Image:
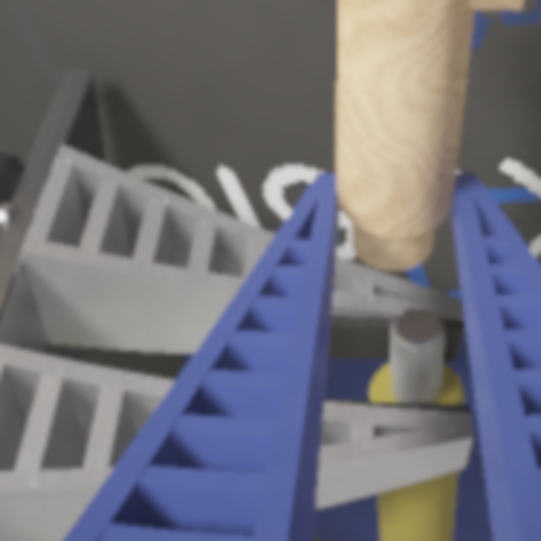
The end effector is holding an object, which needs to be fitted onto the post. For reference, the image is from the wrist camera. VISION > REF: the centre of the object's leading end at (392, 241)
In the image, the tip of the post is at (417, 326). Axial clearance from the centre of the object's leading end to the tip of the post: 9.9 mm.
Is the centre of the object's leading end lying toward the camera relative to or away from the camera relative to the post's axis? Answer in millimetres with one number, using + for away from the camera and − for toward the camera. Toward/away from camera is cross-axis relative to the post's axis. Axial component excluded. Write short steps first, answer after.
Leading end at (392, 241), post at (417, 326)
Gap along the axis ≈ 9.9 mm
Pushed straight on, it lands at (392, 282)
Its miss has a component of 43.8 px away from the camera
Scale that way ≈ 5.1 px/mm
Offset = 43.8 / 5.1 = 8.6 mm
So: 8.6
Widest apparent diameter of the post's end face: 45 px
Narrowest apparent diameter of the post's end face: 35 px
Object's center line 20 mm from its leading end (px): (398, 144)
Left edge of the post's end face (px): (394, 326)
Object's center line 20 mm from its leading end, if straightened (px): (389, 144)
